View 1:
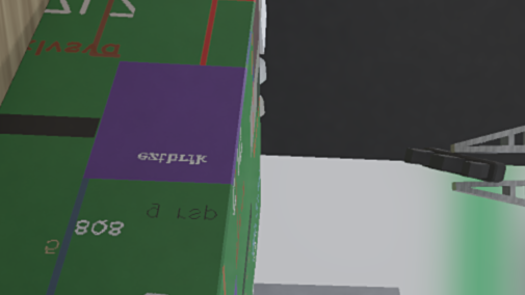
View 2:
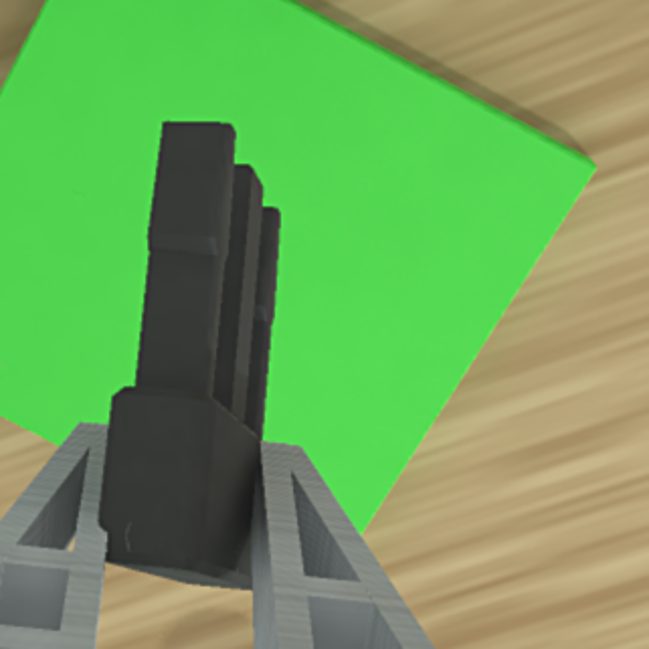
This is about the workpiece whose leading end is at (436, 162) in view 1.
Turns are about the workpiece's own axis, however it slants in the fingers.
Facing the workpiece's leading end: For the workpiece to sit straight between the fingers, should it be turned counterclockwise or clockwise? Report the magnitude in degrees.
Counterclockwise, 15 degrees
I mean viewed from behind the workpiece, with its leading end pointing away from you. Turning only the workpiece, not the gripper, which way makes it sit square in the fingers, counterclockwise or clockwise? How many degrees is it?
Clockwise, 15 degrees
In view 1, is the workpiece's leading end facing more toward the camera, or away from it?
Toward
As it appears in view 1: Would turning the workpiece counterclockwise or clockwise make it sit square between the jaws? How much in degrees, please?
Counterclockwise, 15 degrees
